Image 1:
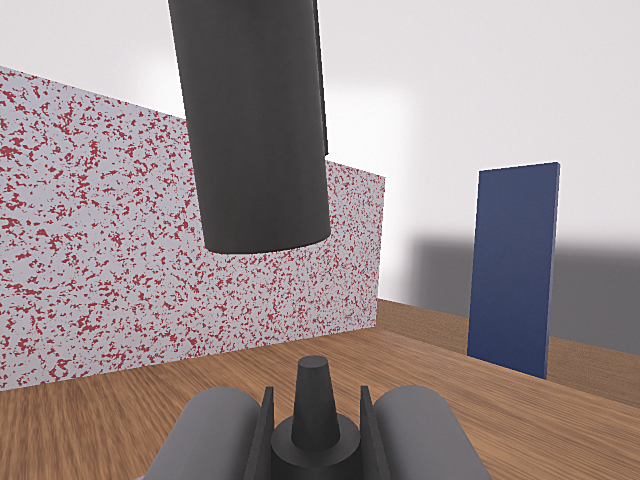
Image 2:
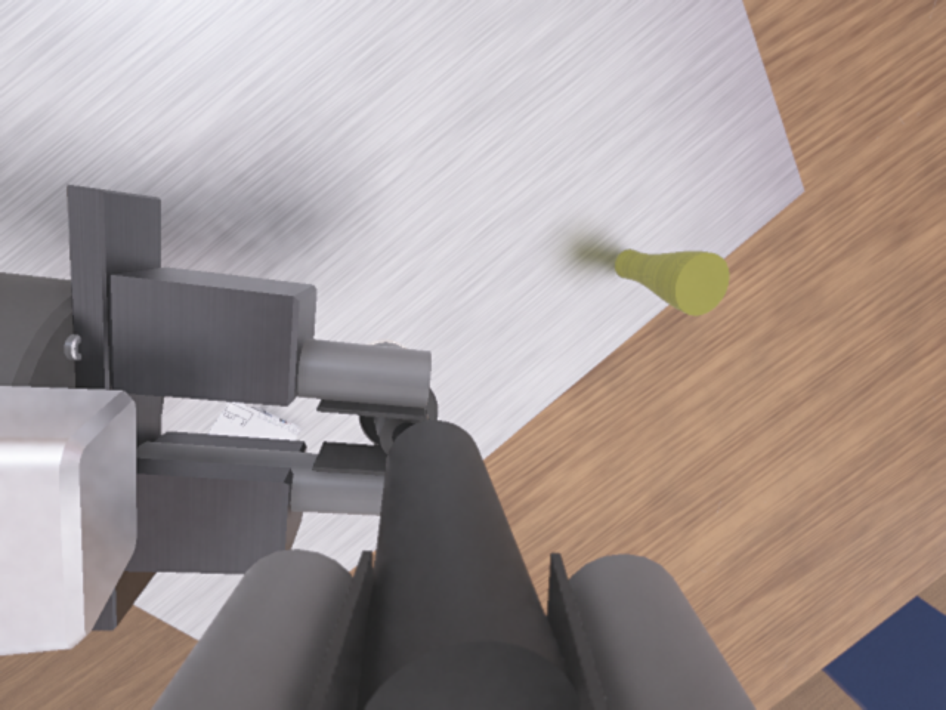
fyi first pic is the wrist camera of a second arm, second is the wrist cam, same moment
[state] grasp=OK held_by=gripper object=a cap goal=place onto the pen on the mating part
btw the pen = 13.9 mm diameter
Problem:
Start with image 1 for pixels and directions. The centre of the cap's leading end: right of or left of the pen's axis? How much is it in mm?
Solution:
Left, 5.3 mm

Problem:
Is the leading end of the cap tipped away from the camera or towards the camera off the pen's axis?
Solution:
Away

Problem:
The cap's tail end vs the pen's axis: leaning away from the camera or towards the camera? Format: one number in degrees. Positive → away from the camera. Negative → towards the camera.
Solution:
-7

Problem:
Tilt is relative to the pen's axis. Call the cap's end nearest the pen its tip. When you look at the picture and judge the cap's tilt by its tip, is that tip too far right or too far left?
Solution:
The tip is too far right.

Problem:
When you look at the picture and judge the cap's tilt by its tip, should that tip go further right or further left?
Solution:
The tip should go further left.

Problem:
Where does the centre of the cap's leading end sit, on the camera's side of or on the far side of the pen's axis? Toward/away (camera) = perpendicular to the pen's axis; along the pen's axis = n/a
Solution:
Far side
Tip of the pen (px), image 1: [312, 361]
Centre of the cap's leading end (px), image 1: [269, 240]
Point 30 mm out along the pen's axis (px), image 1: [304, 143]
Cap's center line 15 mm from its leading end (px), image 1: [257, 128]
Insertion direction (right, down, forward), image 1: [0.04, 1.00, 0.05]
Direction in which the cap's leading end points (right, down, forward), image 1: [0.08, 0.98, 0.18]
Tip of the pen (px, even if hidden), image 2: [412, 454]
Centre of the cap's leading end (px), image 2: [434, 465]
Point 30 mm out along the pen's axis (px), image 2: [438, 532]
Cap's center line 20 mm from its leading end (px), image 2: [441, 518]
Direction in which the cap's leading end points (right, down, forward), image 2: [-0.13, -0.16, 0.98]
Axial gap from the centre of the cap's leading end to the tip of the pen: 17.0 mm
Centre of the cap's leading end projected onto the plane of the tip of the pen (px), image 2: [420, 431]
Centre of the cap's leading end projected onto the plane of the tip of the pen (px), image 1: [275, 359]

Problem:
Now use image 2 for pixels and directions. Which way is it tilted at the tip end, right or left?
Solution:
right

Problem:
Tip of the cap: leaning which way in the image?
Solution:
Right
